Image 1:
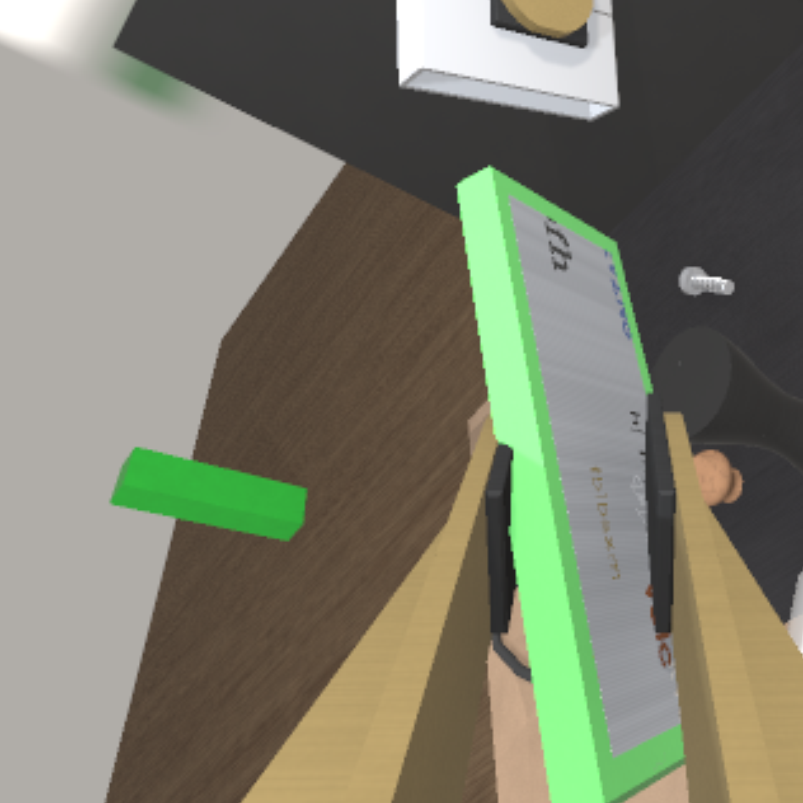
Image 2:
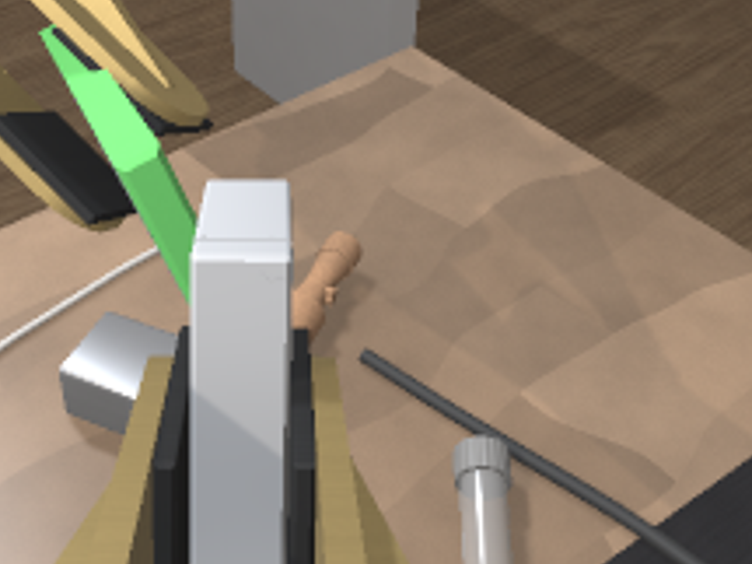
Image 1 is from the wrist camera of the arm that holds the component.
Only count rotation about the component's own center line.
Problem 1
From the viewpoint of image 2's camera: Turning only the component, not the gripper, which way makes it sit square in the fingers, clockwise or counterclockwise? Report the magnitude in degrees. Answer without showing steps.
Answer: counterclockwise, 31°
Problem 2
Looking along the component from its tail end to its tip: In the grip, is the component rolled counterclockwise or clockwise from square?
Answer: counterclockwise
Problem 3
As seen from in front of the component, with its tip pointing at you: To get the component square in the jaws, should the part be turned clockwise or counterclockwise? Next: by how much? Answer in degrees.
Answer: counterclockwise, 31°
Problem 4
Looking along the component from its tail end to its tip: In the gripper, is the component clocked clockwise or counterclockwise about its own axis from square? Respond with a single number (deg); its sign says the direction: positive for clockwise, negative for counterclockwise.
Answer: -31
